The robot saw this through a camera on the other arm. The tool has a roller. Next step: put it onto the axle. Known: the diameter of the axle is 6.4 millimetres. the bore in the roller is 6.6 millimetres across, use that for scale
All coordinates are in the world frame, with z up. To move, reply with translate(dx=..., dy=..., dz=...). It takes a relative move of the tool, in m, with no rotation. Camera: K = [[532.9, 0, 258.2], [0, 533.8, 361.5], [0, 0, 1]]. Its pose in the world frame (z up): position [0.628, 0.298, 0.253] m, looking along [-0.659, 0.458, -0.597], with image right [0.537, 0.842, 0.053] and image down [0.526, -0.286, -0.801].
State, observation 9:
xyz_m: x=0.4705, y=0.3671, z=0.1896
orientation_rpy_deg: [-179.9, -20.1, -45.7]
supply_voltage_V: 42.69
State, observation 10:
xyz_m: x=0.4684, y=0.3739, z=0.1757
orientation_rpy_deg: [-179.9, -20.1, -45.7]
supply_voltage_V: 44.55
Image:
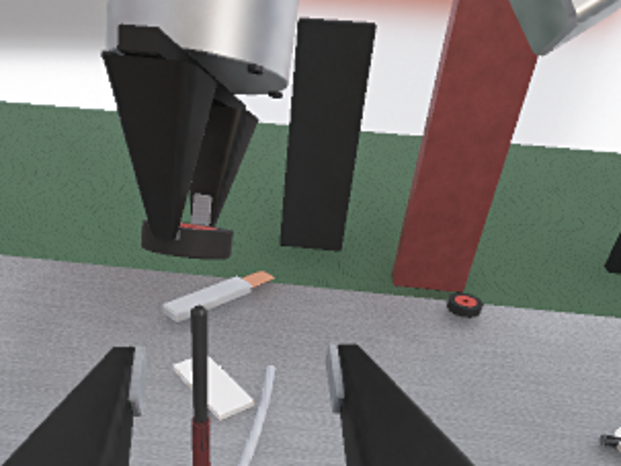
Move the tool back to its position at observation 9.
translate(dx=0.0021, dy=-0.0068, dz=0.0139)
